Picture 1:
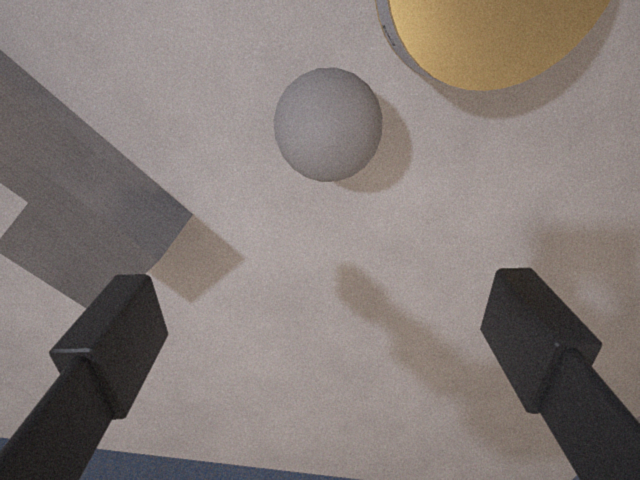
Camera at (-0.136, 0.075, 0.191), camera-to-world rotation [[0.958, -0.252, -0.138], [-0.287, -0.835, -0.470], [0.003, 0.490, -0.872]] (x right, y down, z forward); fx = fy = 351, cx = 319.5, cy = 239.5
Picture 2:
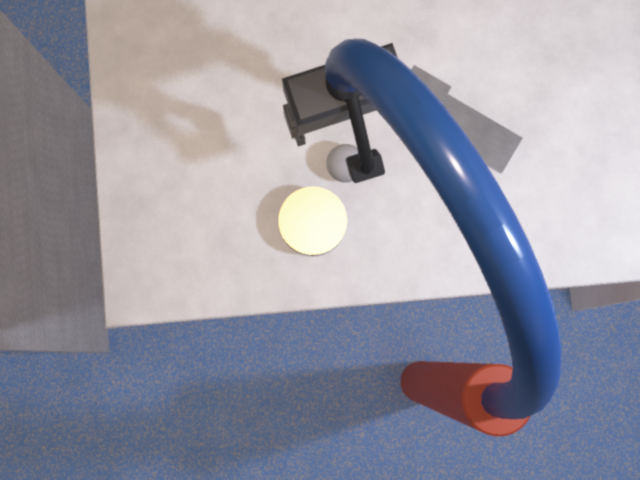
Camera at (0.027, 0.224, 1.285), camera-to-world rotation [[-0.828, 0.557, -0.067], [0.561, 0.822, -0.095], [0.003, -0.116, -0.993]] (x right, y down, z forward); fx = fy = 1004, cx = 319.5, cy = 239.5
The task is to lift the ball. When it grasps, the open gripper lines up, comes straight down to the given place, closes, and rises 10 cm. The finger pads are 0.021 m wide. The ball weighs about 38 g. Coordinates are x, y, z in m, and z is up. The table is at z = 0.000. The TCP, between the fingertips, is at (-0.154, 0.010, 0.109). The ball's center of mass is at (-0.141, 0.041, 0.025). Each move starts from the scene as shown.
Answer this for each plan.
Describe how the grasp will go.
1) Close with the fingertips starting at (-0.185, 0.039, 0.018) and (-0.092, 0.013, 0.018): It's held firmly, and lifts cleanly.
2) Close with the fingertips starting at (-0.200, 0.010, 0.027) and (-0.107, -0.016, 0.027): The fingers miss it, and close on air.
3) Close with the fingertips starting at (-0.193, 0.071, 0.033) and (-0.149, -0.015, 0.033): A finger catches its edge, and pushes it aside.
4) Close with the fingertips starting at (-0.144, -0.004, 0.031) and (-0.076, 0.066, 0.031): A finger hits the can on the way in.
